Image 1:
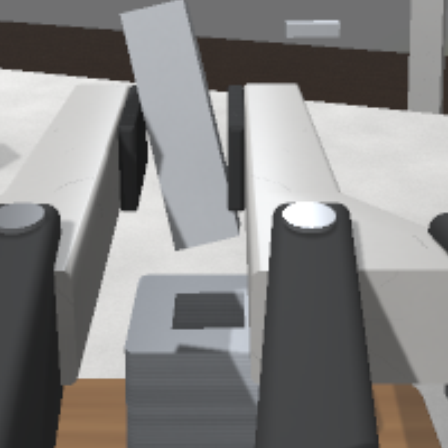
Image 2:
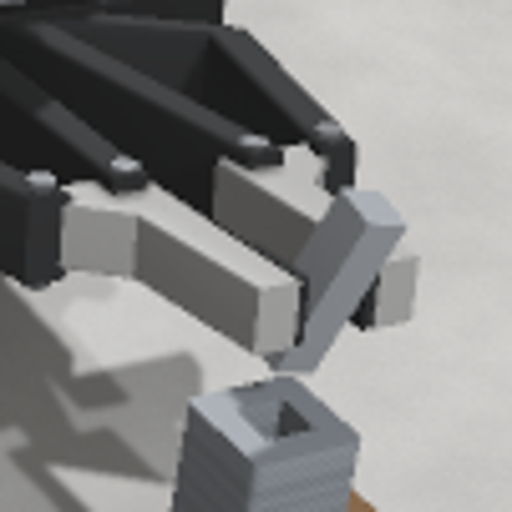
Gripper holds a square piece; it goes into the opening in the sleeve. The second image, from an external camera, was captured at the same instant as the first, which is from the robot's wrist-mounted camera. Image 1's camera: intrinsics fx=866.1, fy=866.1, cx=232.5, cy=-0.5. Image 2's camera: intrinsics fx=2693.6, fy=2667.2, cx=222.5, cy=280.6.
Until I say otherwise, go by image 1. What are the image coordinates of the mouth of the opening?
[209, 310]
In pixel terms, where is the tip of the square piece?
[209, 236]
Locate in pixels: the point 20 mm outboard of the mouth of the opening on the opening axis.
[208, 163]
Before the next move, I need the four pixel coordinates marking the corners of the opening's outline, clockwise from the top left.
[175, 292], [243, 292], [245, 328], [171, 328]
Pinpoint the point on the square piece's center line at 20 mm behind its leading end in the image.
[173, 83]
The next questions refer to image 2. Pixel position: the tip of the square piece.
[280, 355]
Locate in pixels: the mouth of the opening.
[275, 419]
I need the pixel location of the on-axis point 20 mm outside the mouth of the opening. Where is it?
[295, 309]
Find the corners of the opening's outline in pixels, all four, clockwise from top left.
[233, 409], [282, 398], [316, 428], [267, 441]
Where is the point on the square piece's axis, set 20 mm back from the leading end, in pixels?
[342, 258]
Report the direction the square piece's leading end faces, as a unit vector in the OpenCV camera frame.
[-0.45, 0.75, 0.49]
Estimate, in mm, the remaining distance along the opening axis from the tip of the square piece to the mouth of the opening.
11 mm
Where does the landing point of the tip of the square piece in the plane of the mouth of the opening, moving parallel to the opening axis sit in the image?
[269, 414]
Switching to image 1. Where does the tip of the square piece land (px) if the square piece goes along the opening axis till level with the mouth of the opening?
[209, 315]
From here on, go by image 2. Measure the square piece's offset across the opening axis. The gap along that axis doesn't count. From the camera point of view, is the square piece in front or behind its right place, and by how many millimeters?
Behind, 1 mm
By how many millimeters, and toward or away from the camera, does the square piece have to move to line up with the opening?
1 mm toward the camera.
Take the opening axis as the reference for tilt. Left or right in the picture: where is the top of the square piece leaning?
Right
